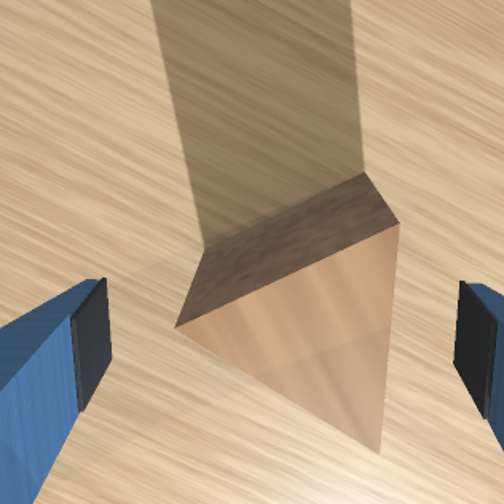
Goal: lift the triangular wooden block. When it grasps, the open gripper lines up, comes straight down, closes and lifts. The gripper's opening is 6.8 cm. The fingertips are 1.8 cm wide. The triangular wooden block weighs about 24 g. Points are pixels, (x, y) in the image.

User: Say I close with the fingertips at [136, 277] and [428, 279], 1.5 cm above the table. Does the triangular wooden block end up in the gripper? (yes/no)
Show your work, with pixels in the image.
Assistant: Way in: clear.
The fingers overlap it by 2.8 cm from their tips.
Width at the pads: 3.9 cm
Once gripped, the pads press on it head-on.
Weight: about 24 g
Center of mass: [311, 291], 0.6 cm horizontally from the middle of where it's gripped
The pads can hold that.
Answer: yes
